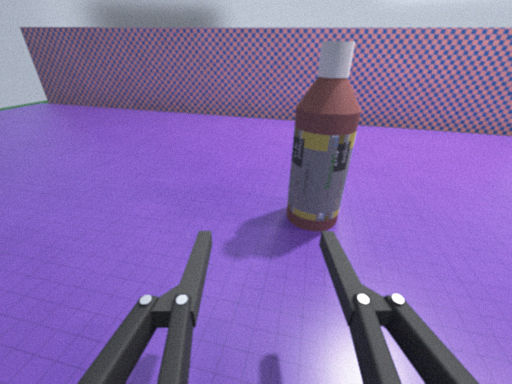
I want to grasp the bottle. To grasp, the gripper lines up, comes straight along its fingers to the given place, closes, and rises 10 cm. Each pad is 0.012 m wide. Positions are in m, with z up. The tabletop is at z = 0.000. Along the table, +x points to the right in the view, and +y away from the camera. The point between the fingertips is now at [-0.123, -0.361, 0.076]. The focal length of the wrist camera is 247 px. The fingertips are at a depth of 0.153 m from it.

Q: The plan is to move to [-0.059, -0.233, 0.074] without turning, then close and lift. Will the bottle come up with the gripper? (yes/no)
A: yes

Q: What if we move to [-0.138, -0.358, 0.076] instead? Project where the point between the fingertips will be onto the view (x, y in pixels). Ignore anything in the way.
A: [241, 234]

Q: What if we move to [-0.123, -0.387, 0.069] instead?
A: [267, 281]
